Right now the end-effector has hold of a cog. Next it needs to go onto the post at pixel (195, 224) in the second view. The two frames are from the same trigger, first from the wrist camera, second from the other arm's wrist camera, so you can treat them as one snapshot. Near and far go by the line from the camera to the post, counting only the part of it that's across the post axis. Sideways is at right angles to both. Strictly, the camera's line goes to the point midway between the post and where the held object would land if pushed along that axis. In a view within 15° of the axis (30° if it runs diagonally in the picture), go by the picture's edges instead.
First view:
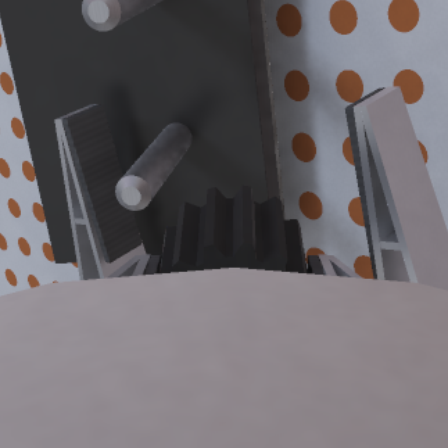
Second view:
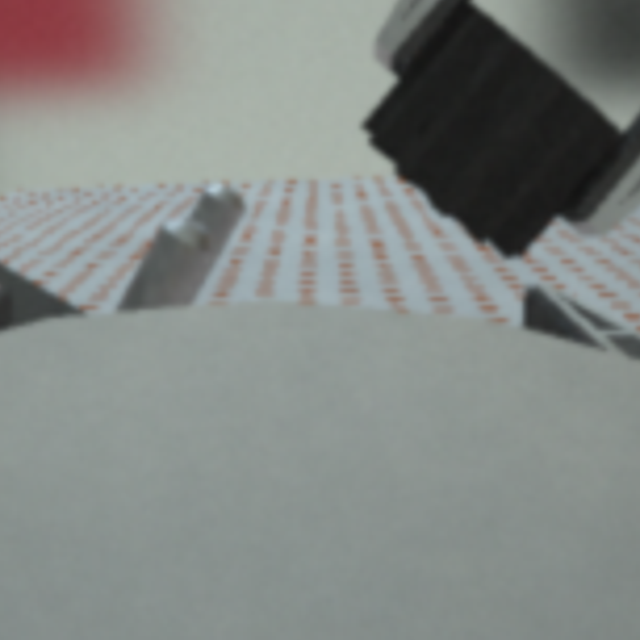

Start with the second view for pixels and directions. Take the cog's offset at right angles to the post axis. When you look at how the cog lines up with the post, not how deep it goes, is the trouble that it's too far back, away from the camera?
No
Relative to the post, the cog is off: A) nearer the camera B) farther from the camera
A
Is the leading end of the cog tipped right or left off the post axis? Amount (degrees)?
left, 8 degrees
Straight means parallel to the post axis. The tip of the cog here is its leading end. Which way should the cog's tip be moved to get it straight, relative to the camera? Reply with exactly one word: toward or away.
toward
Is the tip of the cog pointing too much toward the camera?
No
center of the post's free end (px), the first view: [131, 196]
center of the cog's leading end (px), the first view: [233, 248]
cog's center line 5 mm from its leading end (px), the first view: [233, 262]
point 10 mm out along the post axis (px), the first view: [118, 212]
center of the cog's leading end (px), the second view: [442, 189]
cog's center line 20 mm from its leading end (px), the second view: [543, 71]
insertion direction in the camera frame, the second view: [-0.49, 0.83, 0.26]
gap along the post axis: 21.1 mm
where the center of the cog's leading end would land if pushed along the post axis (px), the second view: [357, 326]
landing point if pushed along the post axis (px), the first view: [249, 209]
